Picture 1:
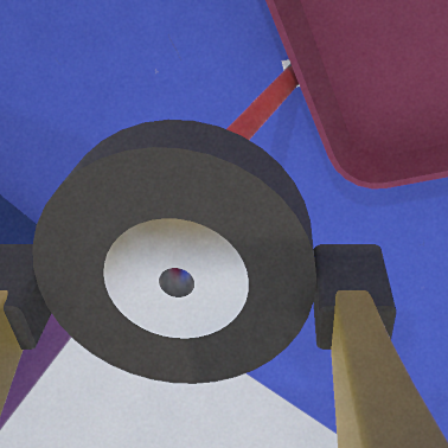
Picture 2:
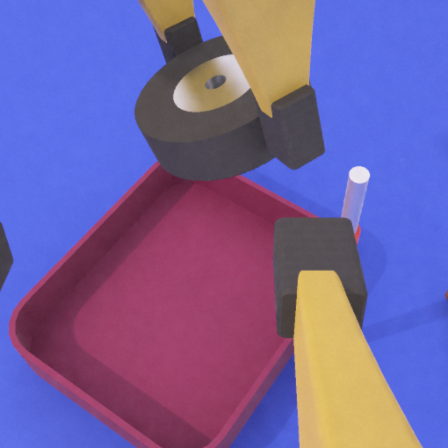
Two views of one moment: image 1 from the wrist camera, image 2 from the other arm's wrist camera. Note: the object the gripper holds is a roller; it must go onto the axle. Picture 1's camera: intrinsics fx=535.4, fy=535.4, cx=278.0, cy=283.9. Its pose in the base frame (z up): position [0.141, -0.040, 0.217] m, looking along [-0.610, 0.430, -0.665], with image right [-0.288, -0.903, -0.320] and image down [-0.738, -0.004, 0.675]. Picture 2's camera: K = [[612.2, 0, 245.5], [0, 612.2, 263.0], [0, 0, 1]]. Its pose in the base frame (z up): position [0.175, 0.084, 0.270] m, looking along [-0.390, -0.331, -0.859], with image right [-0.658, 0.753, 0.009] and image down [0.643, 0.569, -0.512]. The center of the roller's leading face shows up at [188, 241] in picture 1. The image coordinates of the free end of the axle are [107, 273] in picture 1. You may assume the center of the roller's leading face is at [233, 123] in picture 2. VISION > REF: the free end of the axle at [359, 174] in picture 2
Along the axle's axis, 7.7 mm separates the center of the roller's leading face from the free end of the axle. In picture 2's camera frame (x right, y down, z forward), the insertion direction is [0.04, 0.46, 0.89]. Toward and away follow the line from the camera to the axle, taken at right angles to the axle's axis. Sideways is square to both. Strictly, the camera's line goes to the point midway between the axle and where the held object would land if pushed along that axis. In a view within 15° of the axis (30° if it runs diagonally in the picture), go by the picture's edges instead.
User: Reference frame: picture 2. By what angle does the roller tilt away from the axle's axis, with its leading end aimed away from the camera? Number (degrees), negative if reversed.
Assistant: -12

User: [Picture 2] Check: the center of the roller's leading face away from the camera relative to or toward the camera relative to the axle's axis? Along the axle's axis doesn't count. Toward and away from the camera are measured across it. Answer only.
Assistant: Away

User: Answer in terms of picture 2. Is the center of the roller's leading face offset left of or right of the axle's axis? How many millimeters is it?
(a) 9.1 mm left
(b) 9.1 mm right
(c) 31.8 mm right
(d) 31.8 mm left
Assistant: d

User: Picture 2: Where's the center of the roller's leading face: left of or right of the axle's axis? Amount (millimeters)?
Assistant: Left, 31.8 mm
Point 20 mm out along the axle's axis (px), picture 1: [47, 337]
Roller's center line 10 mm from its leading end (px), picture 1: [179, 274]
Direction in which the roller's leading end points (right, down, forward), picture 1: [0.00, -0.56, 0.83]
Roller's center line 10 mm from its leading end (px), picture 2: [219, 90]
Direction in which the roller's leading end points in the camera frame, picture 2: [0.32, 0.62, 0.72]
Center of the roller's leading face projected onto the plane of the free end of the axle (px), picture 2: [235, 143]
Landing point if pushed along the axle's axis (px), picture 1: [208, 217]

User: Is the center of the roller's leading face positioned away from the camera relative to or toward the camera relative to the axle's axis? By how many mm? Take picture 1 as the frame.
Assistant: Toward, 32.0 mm

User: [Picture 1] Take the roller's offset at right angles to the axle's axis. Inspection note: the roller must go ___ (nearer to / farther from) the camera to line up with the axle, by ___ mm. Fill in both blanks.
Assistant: Farther from, 32.0 mm
